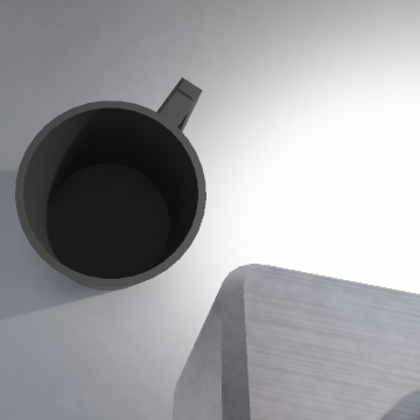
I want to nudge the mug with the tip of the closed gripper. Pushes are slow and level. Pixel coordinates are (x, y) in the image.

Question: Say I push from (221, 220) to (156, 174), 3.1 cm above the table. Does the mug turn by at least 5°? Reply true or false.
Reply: true
